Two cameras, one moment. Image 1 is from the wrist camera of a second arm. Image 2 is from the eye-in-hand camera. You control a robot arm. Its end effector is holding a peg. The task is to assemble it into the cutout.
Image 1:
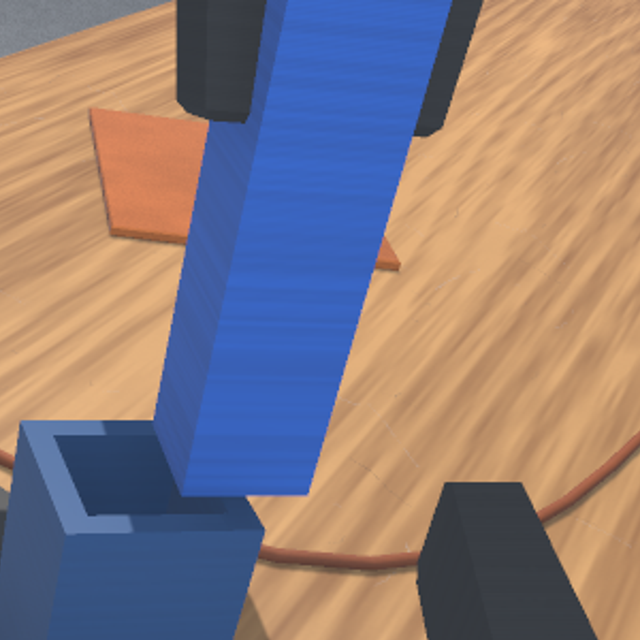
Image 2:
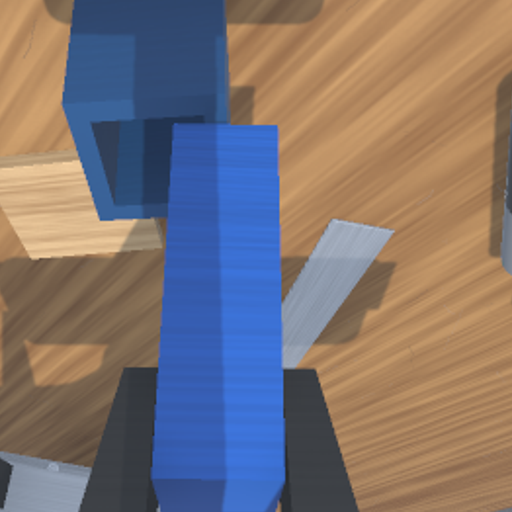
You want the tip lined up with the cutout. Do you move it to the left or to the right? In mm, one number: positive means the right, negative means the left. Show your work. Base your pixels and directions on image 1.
Tip at x=228, y=459, cutout at x=138, y=473
Gap along the axis ≈ 2.1 mm
Pushed straight in, it lands at x=225, y=470
Its miss has a component of 83.3 px to the right
Scale that way ≈ 6.38 px/mm
Offset = 83.3 / 6.38 = 13.1 mm
So: -13.1
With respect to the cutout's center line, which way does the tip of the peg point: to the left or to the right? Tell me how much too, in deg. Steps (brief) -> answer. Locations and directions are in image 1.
Tip at x=228, y=459
50 mm back along its center line: x=303, y=142
If it were straight, that would be at x=312, y=140
The difference has a component of 8.7 px to the left
At about 7.54 px/mm, that's 8.7 / 7.54 = 1.2 mm
Its tail end leans asin(1.2 / 50) = 1° that way, so its tip points to the right
So: 1° right
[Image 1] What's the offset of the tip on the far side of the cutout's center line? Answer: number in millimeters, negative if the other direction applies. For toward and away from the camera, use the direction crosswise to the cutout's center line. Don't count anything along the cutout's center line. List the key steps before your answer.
Image 1: tip at x=228, y=459, cutout at x=138, y=473
Image 2: tip at x=225, y=165, cutout at x=155, y=164
Let g be the gap along the axis, d the offset away from image 1's camera, and s the offset to the right in image 1
s ≈ 13.1 mm
In image 1 it looks 5.0 mm out along the axis: 0.85 g + 0.52 d - 0.02 s = 5.0
In image 2 it looks -1.0 mm out along the axis: 0.69 g - 0.71 d + 0.18 s = -1.0
Solving: g = 2.1 mm, d = 6.7 mm
So: 6.7
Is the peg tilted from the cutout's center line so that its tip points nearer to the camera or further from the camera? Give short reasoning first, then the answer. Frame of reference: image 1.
Tip at x=228, y=459
50 mm back along its center line: x=303, y=142
If it were straight, that would be at x=312, y=140
The difference has a component of 3.2 px nearer to the camera
At about 2.34 px/mm, that's 3.2 / 2.34 = 1.4 mm
Its tail end leans asin(1.4 / 50) = 2° that way, so its tip points further from the camera
So: Further
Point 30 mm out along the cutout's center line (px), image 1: x=177, y=293
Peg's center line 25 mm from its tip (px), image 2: x=223, y=263
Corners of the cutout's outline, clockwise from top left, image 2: x=90, y=122, x=204, y=115, x=212, y=200, x=114, y=206
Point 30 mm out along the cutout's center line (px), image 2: x=151, y=280
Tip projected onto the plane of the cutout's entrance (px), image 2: x=224, y=157
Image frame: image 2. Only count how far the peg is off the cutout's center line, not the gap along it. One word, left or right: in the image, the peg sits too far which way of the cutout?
right
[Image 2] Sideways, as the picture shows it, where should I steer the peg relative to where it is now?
Further left
